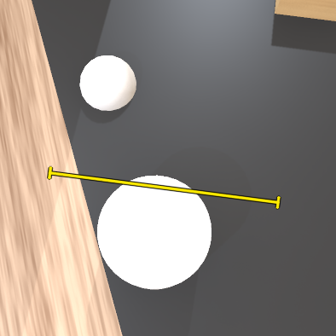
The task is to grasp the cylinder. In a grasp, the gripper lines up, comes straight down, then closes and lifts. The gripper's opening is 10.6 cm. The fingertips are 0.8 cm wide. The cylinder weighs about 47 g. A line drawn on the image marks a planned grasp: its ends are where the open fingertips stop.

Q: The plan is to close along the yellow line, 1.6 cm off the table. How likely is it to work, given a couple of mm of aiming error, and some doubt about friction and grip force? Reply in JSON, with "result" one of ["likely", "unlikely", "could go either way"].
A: {"result": "unlikely"}
